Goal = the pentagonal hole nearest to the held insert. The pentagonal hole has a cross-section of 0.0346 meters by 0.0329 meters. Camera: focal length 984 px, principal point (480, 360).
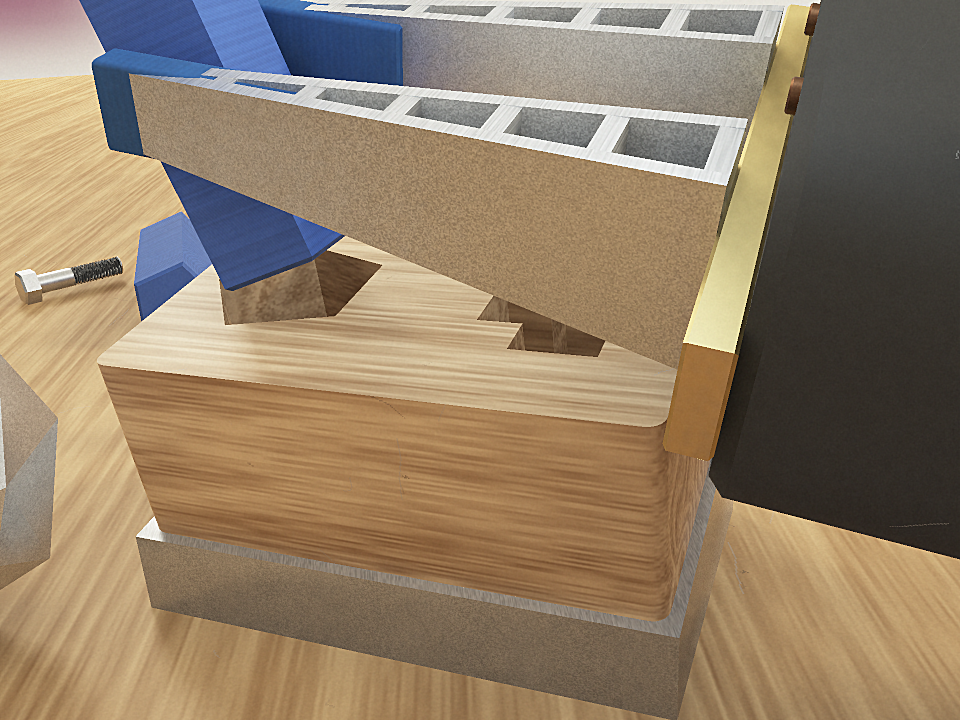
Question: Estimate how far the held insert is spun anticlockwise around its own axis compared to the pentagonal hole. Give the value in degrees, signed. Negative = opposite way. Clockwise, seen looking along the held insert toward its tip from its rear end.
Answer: +1

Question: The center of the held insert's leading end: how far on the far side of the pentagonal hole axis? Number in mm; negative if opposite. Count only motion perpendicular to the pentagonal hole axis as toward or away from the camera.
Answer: -0.5

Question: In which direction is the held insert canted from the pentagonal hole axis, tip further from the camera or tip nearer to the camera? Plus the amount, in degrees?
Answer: nearer, 14°

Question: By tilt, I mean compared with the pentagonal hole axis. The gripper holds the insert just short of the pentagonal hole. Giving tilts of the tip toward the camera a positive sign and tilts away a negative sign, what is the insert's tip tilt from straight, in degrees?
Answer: +14°

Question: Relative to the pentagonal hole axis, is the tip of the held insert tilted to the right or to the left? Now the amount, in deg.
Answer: right, 12°

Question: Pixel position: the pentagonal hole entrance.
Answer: (295, 284)

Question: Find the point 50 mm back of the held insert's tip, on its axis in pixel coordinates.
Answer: (168, 9)

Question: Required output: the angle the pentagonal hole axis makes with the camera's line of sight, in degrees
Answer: 65°

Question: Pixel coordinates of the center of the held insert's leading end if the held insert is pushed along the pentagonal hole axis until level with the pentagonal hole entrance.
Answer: (293, 286)
